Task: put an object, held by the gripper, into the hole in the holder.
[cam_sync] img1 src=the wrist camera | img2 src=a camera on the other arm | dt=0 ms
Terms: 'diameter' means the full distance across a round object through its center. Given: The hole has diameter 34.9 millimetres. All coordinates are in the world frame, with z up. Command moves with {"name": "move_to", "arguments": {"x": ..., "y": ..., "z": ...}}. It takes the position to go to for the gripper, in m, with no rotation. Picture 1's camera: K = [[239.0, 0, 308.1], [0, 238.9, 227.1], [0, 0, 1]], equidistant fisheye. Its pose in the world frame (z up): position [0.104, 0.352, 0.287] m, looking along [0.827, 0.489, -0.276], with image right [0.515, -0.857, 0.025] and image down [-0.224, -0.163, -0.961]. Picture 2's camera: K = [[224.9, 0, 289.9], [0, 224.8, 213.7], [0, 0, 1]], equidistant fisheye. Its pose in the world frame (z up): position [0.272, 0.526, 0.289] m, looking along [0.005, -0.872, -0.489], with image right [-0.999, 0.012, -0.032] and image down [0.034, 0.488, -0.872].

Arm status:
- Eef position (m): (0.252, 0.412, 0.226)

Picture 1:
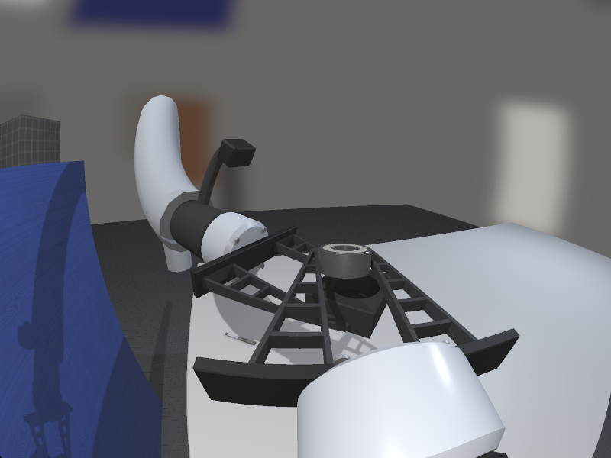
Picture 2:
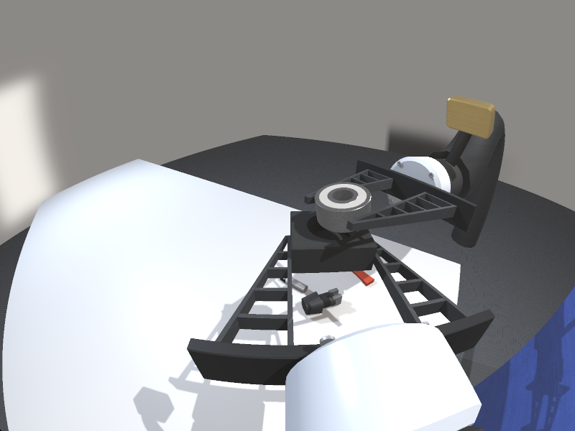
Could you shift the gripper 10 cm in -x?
{"name": "move_to", "arguments": {"x": 0.152, "y": 0.412, "z": 0.226}}
